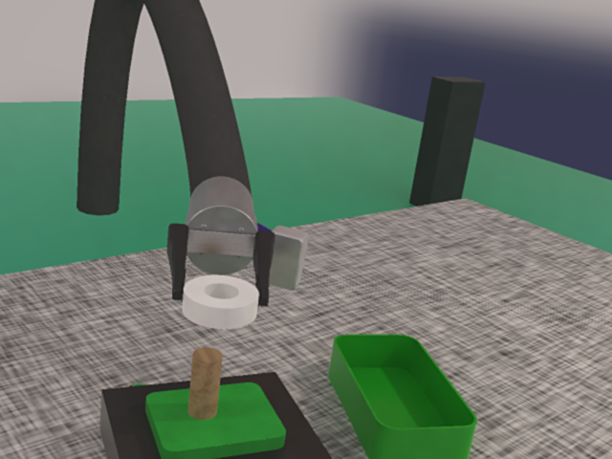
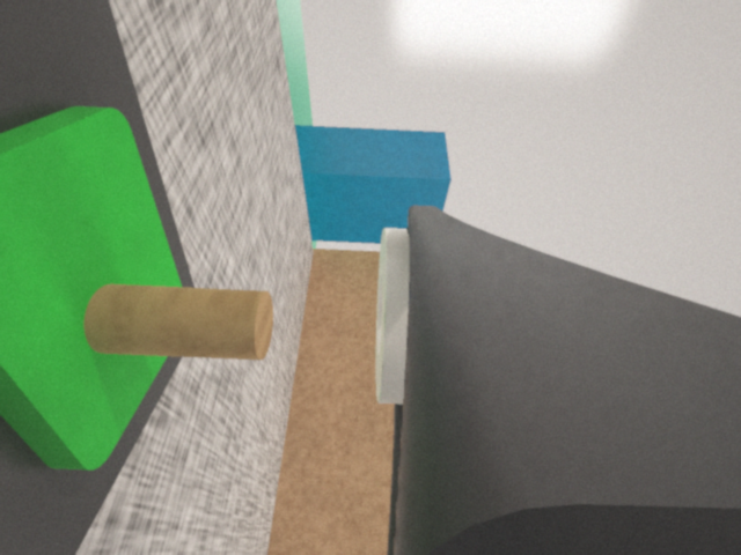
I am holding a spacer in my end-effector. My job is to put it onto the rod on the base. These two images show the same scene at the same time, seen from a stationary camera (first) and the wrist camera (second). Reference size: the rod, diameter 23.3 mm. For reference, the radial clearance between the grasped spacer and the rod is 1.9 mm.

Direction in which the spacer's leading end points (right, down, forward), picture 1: [-0.13, 0.93, 0.35]
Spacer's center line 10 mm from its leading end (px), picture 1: (220, 299)
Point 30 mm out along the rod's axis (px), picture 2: (353, 329)
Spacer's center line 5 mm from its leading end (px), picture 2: (394, 314)
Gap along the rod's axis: 38.8 mm
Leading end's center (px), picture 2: (379, 313)
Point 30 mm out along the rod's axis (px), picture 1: (210, 320)
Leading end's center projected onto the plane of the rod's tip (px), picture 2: (264, 308)
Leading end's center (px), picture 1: (219, 311)
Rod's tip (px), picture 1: (207, 354)

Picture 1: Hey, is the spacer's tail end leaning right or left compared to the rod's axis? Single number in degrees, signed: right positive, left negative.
0
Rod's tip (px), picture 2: (264, 325)
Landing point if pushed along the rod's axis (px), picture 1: (215, 355)
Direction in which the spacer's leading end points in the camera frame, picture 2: [-1.00, -0.04, -0.02]
